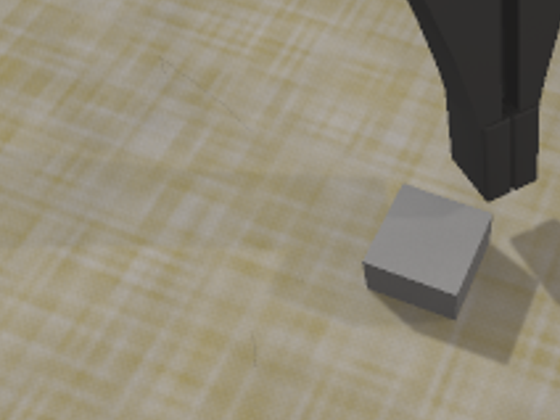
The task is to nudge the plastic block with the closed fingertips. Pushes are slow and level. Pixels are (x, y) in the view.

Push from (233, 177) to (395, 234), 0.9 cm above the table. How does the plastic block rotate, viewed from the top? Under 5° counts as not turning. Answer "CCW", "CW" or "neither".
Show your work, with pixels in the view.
In the view, it goes mostly right.
The center of mass is at (429, 251). Projected to the push's height, it's at (429, 246).
The push's line passes through the center of mass.
Pushing right, through the center of mass, slides it with almost no turn.
Answer: neither
